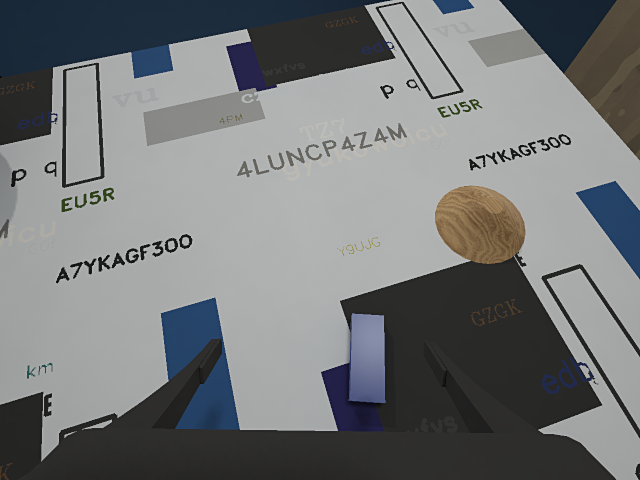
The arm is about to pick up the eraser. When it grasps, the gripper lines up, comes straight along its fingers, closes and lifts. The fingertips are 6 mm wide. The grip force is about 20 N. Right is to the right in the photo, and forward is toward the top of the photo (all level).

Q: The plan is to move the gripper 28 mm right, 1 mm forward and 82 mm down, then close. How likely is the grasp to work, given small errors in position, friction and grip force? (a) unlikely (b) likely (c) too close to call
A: a
